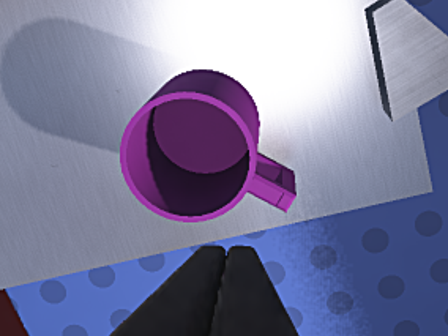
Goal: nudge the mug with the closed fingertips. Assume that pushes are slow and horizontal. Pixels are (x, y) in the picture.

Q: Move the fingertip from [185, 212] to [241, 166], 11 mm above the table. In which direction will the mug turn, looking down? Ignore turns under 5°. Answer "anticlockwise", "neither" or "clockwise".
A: anticlockwise
